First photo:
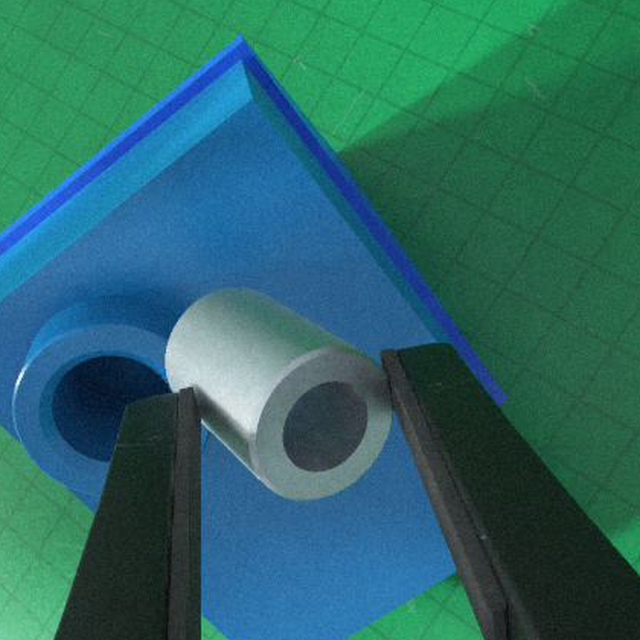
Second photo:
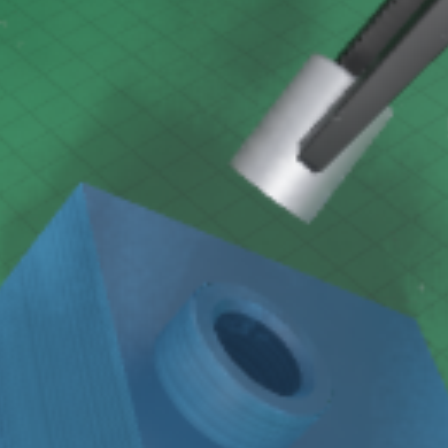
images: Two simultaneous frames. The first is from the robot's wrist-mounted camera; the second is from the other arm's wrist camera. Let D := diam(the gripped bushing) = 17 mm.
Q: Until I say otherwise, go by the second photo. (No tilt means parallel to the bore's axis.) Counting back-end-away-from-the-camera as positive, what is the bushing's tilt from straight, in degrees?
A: 23 degrees
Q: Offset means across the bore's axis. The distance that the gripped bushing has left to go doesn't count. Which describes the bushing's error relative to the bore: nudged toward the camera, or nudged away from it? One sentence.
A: It's nudged away from the camera.
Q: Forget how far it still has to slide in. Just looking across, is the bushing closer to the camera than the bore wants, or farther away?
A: farther away
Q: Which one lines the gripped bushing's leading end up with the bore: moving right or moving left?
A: Right
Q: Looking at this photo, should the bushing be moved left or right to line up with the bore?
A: It should be moved right.
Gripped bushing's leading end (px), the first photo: (229, 353)
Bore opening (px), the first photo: (112, 416)
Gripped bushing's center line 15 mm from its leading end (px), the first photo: (286, 396)
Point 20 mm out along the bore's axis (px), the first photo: (98, 495)
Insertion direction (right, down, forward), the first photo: [-0.04, -0.43, 0.90]
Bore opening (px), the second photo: (264, 347)
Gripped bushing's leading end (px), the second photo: (268, 193)
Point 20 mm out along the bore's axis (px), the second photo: (342, 265)
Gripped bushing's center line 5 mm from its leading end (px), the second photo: (286, 170)
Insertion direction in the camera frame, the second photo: [-0.63, 0.64, 0.44]
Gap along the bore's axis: 13.3 mm
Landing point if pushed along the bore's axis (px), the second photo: (221, 246)
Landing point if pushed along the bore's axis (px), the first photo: (227, 311)
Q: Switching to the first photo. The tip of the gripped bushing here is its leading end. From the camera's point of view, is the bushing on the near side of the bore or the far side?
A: The near side.
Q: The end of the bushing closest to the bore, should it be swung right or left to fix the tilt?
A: It should be swung right.
